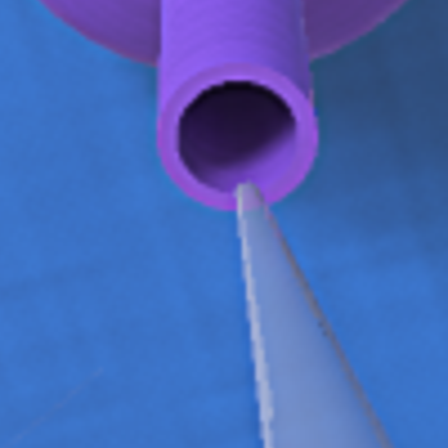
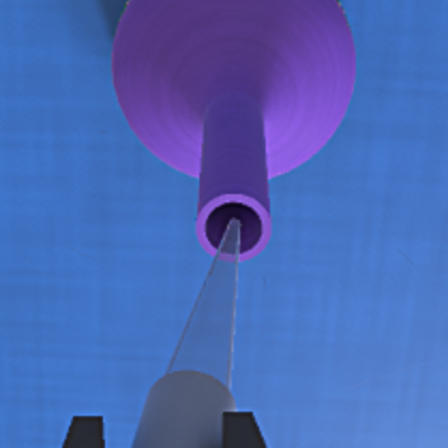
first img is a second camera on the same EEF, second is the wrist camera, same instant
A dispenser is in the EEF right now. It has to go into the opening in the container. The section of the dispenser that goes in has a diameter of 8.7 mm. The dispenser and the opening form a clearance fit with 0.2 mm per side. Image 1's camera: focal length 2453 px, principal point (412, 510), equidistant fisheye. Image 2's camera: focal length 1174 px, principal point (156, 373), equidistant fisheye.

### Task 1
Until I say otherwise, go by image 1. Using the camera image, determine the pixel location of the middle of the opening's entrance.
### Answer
(237, 137)
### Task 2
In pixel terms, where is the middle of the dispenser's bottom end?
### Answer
(247, 193)
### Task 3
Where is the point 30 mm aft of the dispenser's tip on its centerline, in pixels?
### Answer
(302, 372)
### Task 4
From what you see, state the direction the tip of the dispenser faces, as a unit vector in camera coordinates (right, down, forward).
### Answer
[-0.17, -0.49, 0.86]
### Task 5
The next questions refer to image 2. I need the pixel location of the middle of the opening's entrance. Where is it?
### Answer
(233, 228)
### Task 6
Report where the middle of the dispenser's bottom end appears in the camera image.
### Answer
(234, 224)
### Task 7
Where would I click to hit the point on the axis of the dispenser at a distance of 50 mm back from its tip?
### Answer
(193, 396)
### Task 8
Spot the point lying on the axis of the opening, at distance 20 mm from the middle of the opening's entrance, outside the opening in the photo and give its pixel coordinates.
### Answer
(233, 285)
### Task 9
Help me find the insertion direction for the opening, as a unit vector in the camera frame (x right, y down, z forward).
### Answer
[0.06, -0.52, 0.85]
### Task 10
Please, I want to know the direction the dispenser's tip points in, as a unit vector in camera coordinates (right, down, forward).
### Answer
[0.15, -0.51, 0.84]
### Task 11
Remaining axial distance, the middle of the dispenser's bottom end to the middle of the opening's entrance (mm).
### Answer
4.4 mm
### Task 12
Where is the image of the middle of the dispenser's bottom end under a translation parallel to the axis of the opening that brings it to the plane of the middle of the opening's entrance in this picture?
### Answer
(234, 212)
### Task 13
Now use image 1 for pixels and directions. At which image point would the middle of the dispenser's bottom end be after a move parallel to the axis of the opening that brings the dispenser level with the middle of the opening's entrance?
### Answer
(246, 170)
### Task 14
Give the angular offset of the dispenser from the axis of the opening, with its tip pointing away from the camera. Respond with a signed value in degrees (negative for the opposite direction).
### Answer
1
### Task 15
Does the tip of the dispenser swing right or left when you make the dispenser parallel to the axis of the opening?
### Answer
right
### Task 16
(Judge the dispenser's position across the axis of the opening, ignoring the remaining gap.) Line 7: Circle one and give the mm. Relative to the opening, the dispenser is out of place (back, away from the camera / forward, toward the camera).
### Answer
Back, away from the camera, 2.7 mm
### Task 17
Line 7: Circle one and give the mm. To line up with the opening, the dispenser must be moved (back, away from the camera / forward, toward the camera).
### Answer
Forward, toward the camera, 2.7 mm
